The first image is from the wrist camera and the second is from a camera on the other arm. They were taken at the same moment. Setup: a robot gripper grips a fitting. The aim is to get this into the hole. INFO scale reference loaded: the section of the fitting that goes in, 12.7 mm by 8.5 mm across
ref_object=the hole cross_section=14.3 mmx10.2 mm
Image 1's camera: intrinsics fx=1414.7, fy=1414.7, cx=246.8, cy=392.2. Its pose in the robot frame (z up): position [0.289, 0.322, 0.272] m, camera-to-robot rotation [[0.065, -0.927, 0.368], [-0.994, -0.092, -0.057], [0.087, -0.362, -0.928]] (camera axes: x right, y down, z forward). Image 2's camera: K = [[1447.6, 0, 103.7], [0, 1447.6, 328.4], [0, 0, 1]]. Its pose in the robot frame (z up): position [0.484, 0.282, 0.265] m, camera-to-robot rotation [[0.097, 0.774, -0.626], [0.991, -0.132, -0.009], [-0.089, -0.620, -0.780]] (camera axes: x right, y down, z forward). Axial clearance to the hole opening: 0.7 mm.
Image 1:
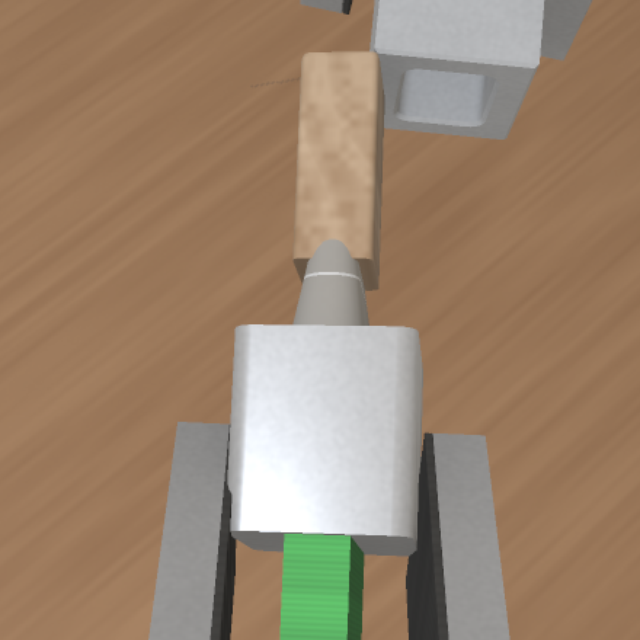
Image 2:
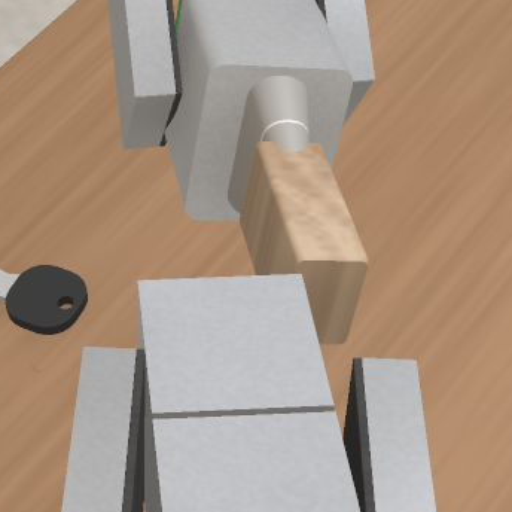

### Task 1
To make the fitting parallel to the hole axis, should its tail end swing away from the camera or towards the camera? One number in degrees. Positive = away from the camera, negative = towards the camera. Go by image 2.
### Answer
1

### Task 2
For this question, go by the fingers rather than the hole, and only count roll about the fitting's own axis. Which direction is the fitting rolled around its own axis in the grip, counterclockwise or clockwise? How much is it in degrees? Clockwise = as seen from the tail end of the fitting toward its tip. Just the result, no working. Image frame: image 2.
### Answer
Counterclockwise, 7 degrees

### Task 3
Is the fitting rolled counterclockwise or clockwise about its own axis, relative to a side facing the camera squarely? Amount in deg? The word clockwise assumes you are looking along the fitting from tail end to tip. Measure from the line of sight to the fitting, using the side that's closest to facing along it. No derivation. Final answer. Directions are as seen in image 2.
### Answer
Counterclockwise, 27 degrees

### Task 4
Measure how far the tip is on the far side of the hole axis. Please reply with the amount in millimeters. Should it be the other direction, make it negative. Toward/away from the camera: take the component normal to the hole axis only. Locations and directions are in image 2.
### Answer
-3.1

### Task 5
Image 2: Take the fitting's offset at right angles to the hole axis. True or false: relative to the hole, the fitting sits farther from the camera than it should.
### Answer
False

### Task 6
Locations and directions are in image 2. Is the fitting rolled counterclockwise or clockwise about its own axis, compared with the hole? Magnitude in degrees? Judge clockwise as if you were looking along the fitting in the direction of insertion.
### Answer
Counterclockwise, 7 degrees

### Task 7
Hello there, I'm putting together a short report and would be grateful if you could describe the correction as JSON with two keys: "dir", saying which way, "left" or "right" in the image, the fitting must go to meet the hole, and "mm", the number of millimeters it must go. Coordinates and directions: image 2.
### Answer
{"dir": "left", "mm": 12.9}

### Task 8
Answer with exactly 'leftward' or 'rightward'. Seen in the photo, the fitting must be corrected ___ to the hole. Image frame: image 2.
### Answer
leftward
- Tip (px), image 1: (344, 74)
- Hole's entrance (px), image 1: (444, 99)
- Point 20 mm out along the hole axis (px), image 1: (429, 263)
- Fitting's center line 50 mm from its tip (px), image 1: (327, 516)
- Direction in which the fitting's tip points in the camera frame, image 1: [0.05, -0.98, 0.19]
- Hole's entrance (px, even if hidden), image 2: (215, 350)
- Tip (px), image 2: (322, 303)
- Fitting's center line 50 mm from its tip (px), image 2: (241, 76)
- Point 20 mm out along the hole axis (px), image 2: (198, 245)
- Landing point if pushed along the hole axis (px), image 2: (323, 307)
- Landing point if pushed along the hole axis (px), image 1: (345, 68)

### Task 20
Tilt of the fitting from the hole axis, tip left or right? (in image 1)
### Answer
Left

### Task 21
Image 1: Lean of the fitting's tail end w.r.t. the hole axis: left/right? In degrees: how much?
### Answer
Right, 4 degrees
